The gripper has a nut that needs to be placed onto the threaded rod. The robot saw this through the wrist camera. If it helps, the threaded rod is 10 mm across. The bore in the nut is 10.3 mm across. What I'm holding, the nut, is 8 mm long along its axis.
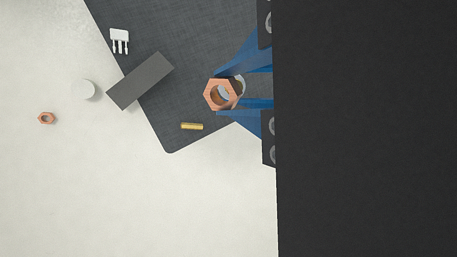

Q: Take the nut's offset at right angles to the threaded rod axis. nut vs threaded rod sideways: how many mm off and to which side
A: 5.1 mm, left
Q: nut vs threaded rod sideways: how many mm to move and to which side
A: 5.1 mm, right
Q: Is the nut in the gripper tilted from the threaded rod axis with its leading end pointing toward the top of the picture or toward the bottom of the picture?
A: up
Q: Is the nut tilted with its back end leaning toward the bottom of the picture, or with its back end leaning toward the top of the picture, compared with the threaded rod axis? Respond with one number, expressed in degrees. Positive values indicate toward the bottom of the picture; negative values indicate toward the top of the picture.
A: 10
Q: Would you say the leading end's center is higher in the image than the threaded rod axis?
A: no
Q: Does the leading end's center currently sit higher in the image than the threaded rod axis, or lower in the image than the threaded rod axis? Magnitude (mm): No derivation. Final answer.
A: lower, 1.7 mm
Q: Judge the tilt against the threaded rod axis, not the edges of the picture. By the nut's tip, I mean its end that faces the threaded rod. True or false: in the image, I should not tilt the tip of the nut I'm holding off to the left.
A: False
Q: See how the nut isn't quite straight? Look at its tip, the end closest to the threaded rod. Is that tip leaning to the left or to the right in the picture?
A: Right
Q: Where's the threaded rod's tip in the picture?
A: (234, 87)
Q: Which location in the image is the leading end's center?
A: (226, 91)
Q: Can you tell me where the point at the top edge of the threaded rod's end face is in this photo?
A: (234, 78)
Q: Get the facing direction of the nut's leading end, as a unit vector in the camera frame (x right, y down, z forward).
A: [0.38, -0.39, 0.84]
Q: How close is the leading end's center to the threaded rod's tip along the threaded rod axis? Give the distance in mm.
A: Can't tell exactly when looking along the axis: probably 0 to 10 mm. A look from the side would help.
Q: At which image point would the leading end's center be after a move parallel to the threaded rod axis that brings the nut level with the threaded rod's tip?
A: (225, 90)
